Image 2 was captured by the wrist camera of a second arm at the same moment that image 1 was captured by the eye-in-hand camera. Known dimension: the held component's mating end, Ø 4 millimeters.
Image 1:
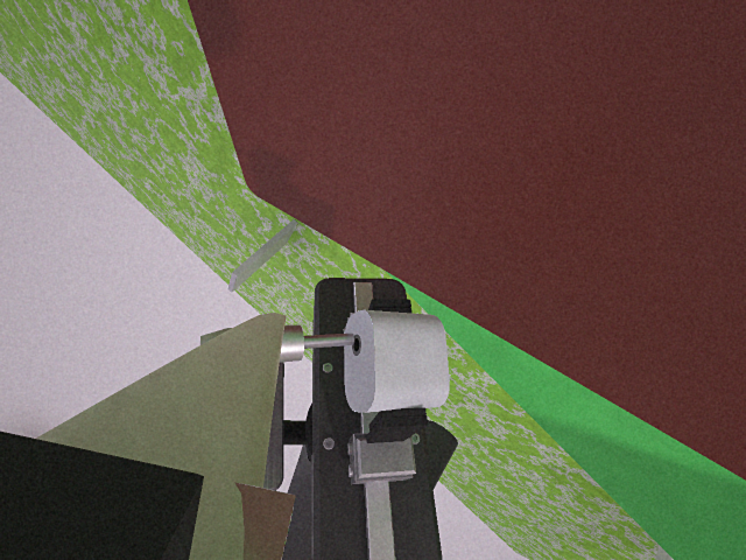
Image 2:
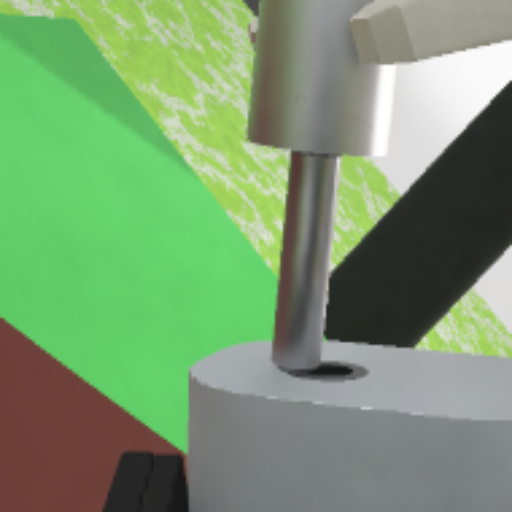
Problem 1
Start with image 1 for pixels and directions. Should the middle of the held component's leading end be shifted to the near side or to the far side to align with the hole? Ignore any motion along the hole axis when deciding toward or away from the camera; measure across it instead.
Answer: near side

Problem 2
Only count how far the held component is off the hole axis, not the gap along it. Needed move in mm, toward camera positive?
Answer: 1.9 mm

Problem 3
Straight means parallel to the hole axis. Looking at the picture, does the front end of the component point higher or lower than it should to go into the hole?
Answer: higher

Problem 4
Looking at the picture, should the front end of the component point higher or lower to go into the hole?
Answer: lower

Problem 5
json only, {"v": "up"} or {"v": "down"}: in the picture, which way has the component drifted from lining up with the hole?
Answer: {"v": "up"}

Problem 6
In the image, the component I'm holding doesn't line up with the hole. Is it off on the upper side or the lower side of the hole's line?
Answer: upper

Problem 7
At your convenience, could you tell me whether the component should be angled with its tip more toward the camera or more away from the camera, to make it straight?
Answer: Away
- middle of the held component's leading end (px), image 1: (353, 339)
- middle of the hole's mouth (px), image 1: (356, 345)
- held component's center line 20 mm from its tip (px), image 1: (293, 342)
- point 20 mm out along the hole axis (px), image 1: (296, 343)
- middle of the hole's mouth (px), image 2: (326, 370)
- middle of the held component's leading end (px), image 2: (295, 368)
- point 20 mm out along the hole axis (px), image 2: (336, 123)
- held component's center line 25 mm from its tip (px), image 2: (326, 55)
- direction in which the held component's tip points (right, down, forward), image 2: [-0.11, 0.97, 0.21]
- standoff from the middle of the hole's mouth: 0.3 mm
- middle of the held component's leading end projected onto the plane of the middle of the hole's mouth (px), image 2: (294, 372)
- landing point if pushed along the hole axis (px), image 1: (354, 339)

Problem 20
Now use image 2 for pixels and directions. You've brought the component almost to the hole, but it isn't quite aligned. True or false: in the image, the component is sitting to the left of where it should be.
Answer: True

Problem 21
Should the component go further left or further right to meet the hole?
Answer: right
